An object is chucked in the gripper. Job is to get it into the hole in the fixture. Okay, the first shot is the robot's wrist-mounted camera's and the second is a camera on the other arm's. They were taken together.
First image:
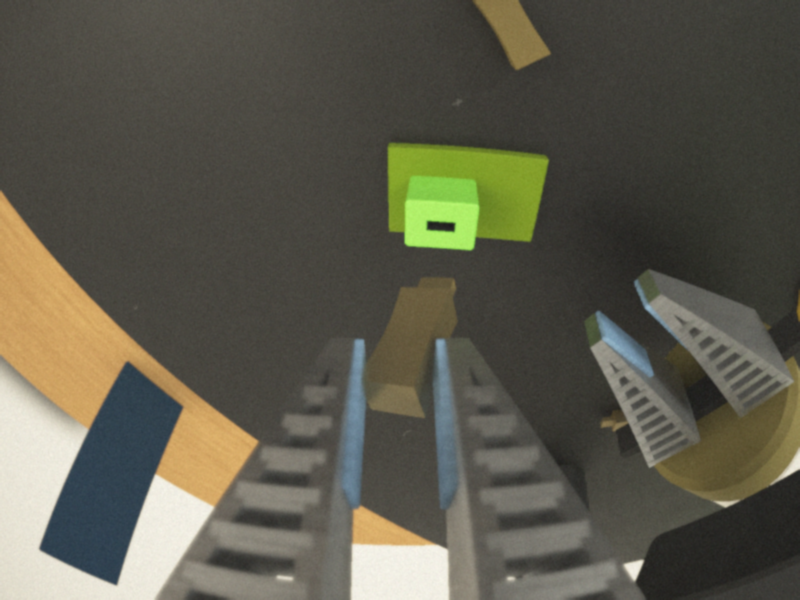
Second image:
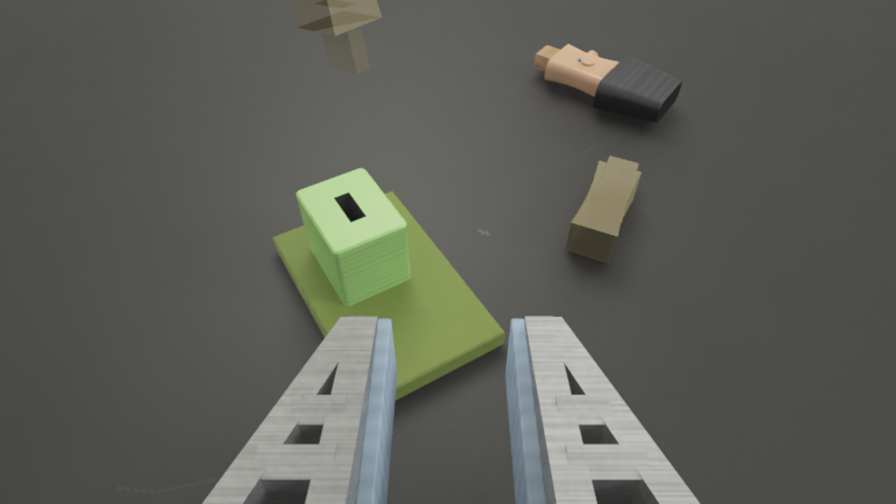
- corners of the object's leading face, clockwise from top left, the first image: [421, 277], [454, 277], [456, 287], [424, 286]
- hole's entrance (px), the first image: [440, 226]
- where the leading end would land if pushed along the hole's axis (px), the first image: [441, 214]

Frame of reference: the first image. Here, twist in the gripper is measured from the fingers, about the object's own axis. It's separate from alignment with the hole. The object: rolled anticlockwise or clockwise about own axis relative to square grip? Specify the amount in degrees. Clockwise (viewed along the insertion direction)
15 deg anticlockwise
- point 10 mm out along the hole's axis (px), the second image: [343, 169]

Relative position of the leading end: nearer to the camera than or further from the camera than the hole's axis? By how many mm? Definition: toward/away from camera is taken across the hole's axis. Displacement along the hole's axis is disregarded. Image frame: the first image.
4 mm nearer

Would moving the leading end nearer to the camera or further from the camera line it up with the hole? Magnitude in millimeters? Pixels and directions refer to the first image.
4 mm further
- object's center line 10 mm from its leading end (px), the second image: [335, 7]
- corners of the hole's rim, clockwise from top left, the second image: [333, 197], [348, 192], [366, 216], [350, 222]
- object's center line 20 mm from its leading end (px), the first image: [412, 347]

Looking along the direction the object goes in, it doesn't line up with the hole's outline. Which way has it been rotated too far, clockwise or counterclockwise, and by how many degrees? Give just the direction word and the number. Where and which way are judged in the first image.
counterclockwise 15

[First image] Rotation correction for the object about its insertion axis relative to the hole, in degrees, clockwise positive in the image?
+15
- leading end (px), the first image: [438, 282]
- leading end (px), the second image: [350, 68]
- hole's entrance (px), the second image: [349, 207]
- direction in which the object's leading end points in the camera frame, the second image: [0.13, 0.79, 0.60]
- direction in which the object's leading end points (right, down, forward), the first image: [0.32, -0.67, 0.67]
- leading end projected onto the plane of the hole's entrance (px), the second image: [368, 199]
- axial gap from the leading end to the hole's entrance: 31 mm

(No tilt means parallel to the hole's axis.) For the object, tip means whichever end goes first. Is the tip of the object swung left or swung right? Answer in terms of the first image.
It's swung right.

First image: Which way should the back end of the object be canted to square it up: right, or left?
It should be canted right.

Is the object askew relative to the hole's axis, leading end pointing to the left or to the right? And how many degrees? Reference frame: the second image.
5 deg right

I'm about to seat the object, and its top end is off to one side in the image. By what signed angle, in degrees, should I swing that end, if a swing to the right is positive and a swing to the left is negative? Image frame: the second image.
5°
